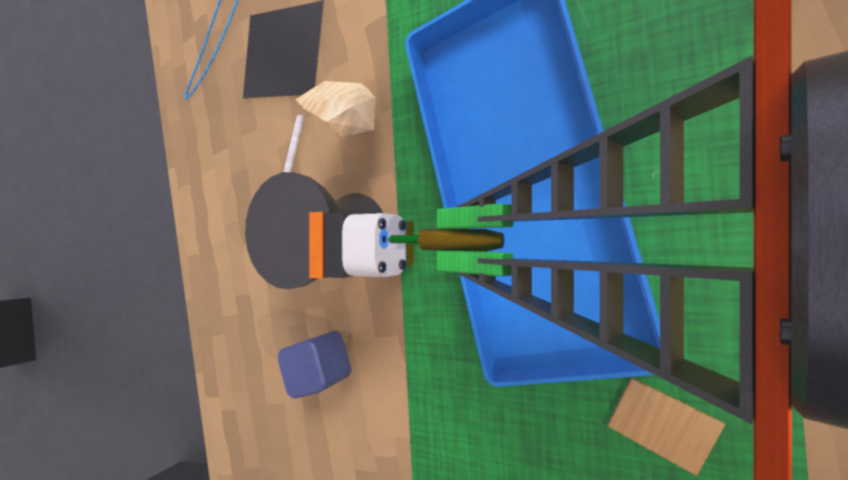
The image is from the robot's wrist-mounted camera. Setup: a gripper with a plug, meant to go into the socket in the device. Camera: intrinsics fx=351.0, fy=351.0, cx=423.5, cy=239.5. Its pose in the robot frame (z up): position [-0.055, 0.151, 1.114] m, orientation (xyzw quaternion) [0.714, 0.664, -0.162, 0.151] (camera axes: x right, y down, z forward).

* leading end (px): (390, 239)
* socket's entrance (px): (384, 239)
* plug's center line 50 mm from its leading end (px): (491, 240)
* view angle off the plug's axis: 57°
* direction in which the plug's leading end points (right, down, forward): [-0.89, -0.01, 0.46]
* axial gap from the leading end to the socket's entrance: 8 mm
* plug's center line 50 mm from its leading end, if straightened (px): (492, 239)
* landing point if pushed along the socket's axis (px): (375, 239)
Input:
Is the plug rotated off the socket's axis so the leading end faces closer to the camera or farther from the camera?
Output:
farther
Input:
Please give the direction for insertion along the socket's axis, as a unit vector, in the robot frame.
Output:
[-0.07, -1.00, 0.00]
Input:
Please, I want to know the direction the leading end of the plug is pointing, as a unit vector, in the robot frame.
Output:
[-0.08, -1.00, -0.03]
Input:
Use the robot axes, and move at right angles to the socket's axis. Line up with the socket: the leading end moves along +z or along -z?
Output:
-z
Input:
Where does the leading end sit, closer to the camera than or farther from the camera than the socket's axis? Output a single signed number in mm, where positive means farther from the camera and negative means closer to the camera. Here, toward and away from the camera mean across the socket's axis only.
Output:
-8
